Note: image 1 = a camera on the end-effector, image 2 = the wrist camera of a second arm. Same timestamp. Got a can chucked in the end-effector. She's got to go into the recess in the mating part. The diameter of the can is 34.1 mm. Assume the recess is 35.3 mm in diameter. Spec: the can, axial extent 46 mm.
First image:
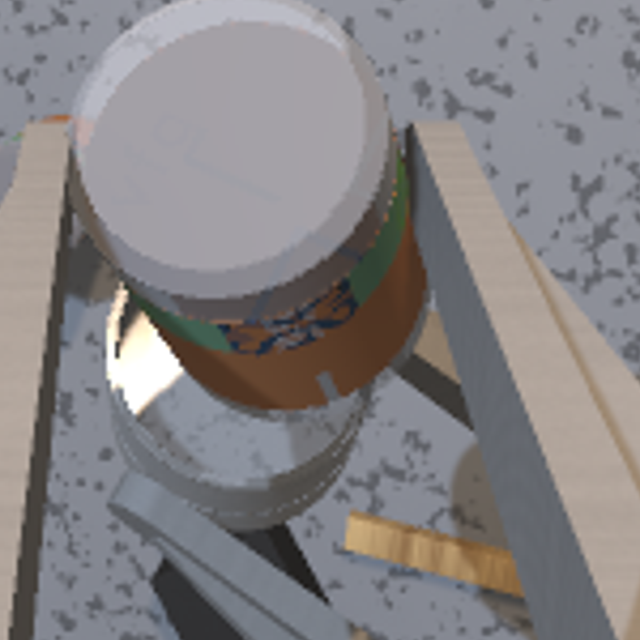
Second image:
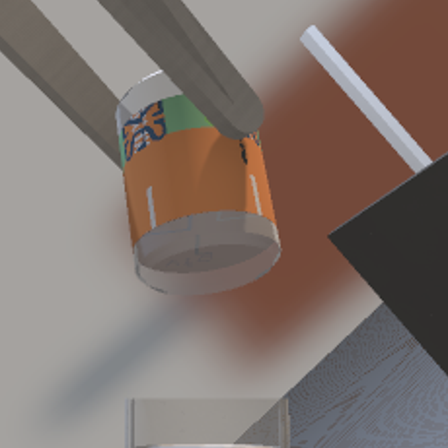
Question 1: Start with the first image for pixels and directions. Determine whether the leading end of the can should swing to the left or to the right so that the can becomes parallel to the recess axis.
left

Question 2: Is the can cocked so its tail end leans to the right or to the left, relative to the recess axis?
left

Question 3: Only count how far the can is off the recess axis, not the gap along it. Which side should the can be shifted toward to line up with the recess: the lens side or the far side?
the far side

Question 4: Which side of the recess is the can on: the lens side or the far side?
the lens side

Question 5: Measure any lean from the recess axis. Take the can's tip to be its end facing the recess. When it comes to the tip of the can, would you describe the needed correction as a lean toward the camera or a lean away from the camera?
Toward

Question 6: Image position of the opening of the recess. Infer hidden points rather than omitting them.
[241, 346]

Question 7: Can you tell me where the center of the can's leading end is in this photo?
[295, 285]

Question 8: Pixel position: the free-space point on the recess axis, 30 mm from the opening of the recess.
[251, 265]

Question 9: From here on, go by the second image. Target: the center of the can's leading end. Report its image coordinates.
[209, 271]

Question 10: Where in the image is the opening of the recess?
[206, 398]

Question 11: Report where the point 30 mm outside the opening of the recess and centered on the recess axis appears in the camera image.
[205, 273]

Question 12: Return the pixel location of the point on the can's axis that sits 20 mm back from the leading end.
[197, 195]

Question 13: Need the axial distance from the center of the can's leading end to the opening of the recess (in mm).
29.4

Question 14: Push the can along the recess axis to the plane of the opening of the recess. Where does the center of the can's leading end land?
[210, 398]

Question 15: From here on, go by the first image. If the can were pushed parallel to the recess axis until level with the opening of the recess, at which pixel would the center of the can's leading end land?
[280, 363]

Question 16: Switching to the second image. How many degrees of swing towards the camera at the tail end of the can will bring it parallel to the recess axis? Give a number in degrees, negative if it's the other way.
11

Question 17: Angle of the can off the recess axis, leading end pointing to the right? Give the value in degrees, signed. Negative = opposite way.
8
